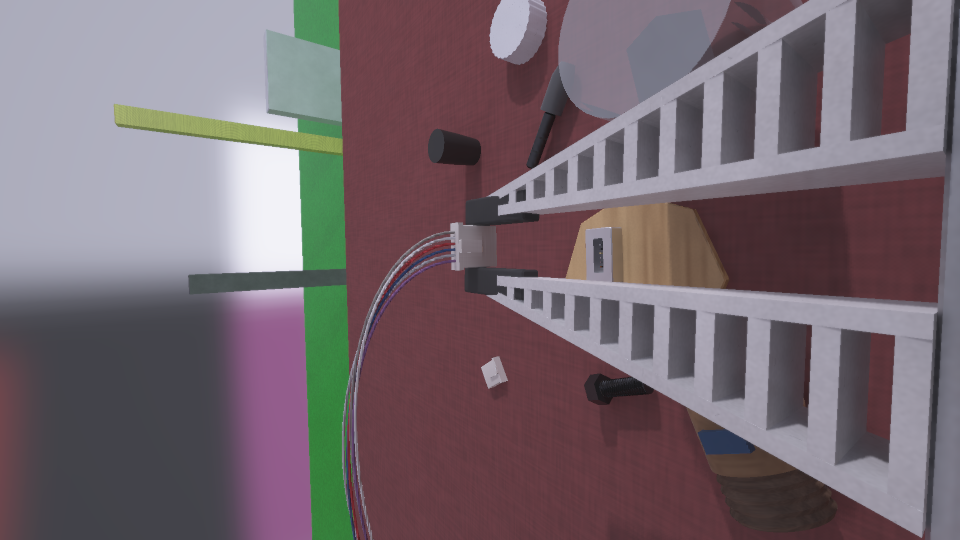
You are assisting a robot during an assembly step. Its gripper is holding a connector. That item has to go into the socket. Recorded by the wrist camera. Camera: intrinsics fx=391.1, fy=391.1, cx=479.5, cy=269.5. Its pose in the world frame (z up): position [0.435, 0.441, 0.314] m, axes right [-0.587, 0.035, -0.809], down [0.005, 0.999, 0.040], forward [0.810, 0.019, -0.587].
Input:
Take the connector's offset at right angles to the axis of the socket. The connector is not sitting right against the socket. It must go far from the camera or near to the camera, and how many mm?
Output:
Near to the camera, by 5 mm.
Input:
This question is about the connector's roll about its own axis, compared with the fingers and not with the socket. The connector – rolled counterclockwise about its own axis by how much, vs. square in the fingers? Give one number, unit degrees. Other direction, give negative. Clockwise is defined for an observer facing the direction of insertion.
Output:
1.4
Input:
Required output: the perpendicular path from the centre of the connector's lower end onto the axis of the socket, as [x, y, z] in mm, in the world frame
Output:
[-4.4, 4.7, 0.0]
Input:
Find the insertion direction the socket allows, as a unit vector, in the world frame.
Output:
[0.00, 0.00, -1.00]
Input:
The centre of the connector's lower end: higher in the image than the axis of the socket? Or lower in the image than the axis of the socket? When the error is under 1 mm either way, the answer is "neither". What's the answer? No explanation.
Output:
Higher
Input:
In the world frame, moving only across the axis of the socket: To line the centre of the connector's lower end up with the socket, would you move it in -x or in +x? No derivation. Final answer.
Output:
-x
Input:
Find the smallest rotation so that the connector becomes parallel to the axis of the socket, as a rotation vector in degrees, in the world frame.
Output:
[0, 1, 0]
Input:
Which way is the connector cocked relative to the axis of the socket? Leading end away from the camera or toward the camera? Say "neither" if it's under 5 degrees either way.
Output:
neither
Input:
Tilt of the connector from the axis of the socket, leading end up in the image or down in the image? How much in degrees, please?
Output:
0.0 degrees
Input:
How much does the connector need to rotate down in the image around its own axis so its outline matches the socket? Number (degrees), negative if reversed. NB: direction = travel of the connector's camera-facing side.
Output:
-1.0
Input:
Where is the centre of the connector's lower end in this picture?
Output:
[493, 246]
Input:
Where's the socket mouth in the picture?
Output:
[598, 255]
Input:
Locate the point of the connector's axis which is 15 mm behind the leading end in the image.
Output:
[460, 246]
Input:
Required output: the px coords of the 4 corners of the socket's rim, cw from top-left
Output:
[593, 238], [602, 237], [603, 273], [594, 273]
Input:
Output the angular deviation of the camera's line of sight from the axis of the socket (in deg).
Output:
37.2 degrees
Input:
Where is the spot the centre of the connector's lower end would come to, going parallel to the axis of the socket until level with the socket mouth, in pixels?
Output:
[590, 245]
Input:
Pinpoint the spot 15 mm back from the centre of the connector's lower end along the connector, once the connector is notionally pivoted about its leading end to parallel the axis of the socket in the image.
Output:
[459, 246]
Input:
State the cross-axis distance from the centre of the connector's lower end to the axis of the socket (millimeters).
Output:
6 mm
